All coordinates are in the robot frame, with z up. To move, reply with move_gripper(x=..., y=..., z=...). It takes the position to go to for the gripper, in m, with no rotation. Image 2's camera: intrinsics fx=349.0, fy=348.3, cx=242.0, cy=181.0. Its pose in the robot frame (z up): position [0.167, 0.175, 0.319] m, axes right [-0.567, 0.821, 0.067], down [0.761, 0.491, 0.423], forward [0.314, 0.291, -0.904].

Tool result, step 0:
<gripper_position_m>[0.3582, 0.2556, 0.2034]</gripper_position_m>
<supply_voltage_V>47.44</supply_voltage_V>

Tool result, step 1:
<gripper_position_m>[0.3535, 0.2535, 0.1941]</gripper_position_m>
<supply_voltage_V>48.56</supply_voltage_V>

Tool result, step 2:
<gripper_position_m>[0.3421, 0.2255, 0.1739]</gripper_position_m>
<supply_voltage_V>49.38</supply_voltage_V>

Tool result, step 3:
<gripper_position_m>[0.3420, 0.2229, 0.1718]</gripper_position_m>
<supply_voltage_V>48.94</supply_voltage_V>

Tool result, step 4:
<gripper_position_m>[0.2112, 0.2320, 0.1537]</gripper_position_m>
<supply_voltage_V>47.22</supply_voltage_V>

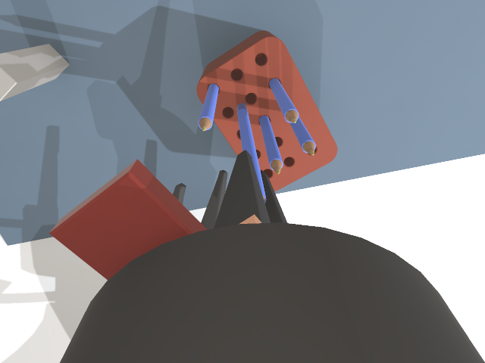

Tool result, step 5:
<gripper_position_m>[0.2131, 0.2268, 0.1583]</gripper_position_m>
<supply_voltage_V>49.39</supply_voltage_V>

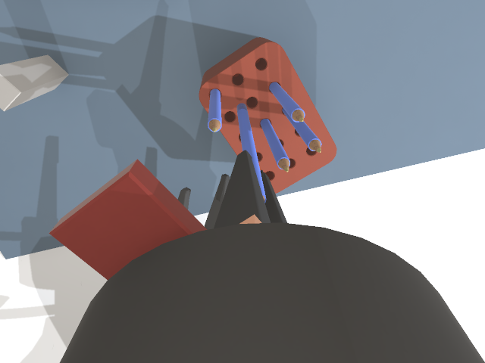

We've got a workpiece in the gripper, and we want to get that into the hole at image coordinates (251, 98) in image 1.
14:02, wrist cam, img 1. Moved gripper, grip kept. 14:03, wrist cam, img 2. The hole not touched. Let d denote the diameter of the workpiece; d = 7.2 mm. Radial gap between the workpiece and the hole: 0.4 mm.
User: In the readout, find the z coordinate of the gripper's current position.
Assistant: 0.1583 m
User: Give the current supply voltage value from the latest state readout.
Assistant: 49.39 V
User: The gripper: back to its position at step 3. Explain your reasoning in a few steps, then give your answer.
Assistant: Now at [0.2131, 0.2268, 0.1583]
Move by [0.1289, -0.0039, 0.0135]
x: 0.2131 + 0.1289 = 0.3420
y: 0.2268 - 0.0039 = 0.2229
z: 0.1583 + 0.0135 = 0.1718
Answer: move_gripper(x=0.3420, y=0.2229, z=0.1718)
